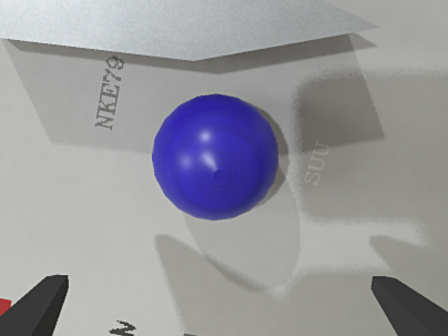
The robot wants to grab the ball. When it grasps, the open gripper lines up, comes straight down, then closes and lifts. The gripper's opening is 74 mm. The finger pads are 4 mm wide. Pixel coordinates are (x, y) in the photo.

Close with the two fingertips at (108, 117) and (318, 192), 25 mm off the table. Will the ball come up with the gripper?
Yes.
